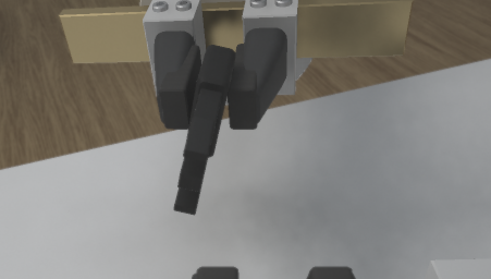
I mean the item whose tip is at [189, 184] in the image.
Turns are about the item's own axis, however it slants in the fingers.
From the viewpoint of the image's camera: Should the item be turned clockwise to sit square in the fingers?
no

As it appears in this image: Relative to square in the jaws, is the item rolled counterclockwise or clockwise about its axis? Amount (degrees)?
15° clockwise

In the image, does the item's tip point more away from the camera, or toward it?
toward

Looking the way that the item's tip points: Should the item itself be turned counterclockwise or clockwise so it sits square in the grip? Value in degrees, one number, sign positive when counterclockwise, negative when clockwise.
-15
